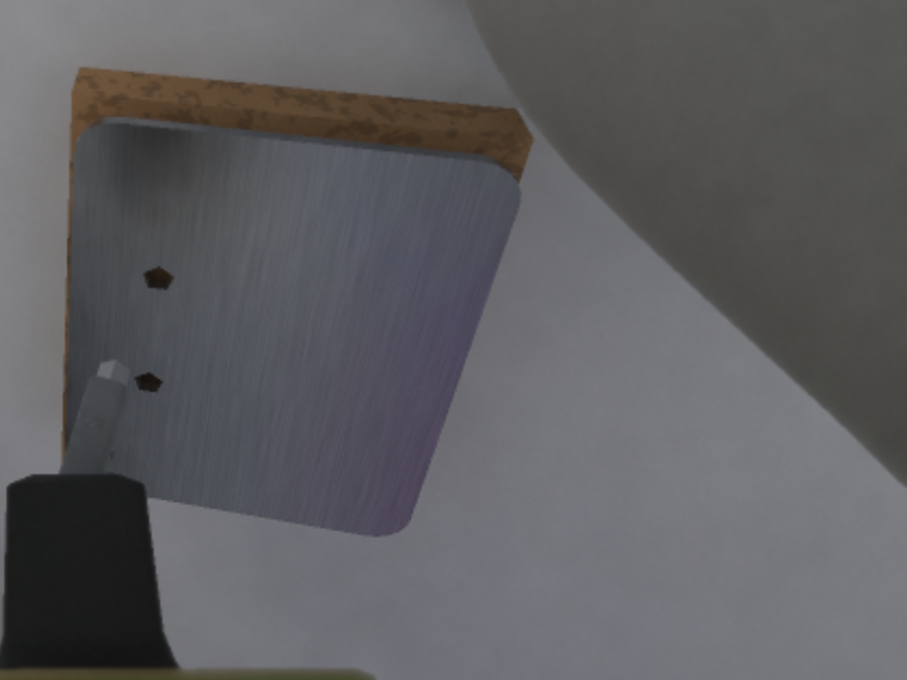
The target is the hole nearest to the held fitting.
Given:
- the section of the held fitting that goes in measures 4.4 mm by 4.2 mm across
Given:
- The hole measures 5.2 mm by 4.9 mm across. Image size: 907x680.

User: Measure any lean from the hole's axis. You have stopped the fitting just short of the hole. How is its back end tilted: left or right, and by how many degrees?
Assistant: Left, 7°

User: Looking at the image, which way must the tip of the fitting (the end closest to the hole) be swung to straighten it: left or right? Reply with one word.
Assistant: left

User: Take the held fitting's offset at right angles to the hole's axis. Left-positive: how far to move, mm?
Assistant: -5.0 mm

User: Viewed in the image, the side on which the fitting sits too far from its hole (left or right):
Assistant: Left

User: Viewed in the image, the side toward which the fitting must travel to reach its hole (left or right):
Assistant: Right
